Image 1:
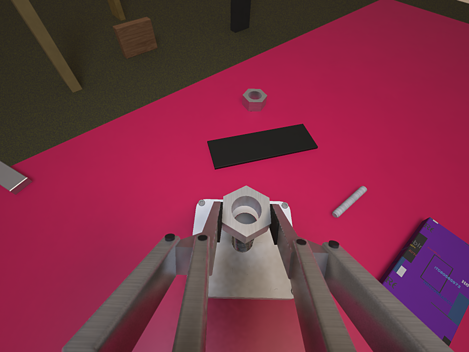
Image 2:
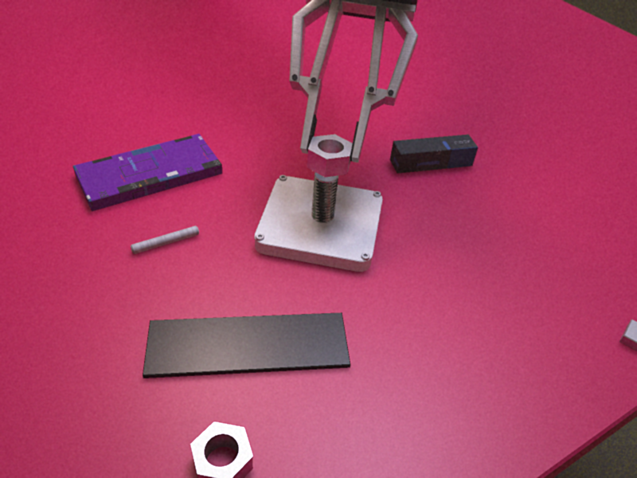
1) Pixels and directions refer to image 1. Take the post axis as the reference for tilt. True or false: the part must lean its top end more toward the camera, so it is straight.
False
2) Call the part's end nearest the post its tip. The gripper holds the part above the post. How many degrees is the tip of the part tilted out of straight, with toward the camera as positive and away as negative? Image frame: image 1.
-3°
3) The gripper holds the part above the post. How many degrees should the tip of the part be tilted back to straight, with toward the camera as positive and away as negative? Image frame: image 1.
+3°
